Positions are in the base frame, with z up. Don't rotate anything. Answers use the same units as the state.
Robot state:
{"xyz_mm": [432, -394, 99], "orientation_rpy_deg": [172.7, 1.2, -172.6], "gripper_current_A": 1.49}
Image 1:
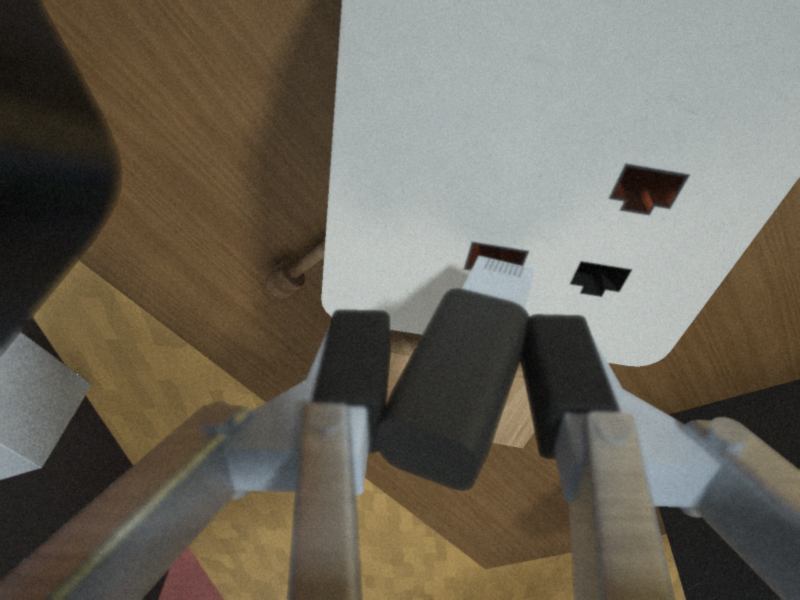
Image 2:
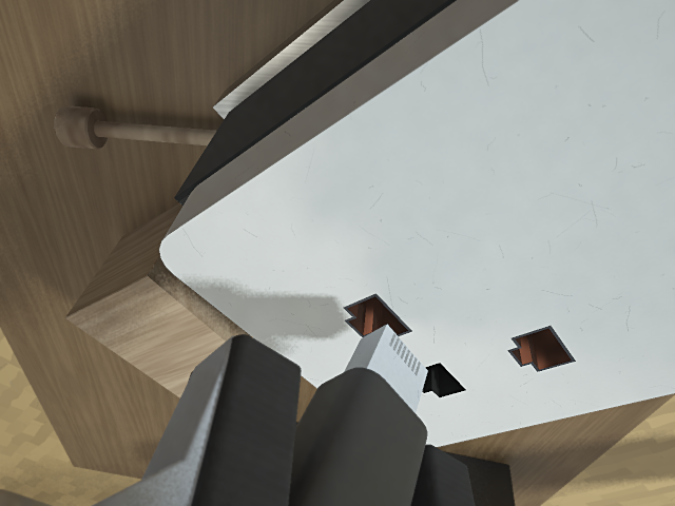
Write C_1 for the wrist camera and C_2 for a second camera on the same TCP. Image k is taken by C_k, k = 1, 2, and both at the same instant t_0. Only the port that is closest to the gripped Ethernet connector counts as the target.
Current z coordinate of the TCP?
99
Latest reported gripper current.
1.49 A
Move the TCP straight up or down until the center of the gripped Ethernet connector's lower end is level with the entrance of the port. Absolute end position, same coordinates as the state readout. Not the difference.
[432, -394, 89]
